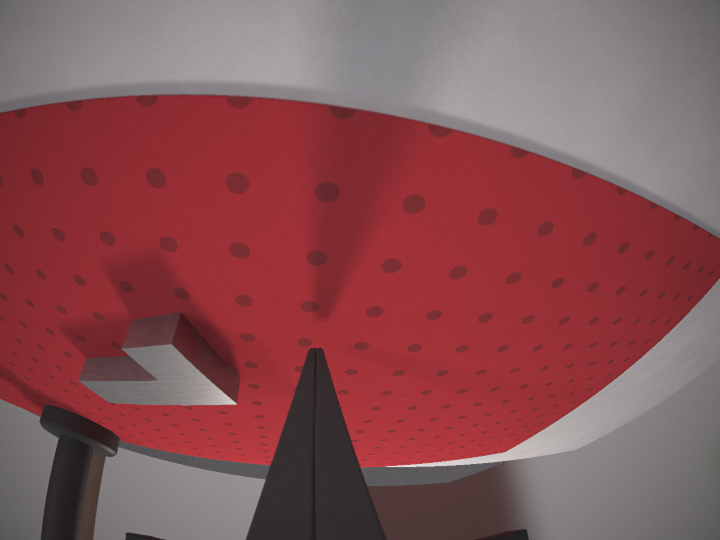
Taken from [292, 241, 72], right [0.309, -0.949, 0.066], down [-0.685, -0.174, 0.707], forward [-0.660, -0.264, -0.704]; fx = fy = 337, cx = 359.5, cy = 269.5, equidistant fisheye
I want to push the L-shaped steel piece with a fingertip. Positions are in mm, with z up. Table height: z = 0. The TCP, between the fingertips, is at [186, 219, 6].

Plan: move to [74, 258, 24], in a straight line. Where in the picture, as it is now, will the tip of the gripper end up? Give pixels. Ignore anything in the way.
[218, 453]

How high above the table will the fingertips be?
24 mm

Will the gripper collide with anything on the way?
No.
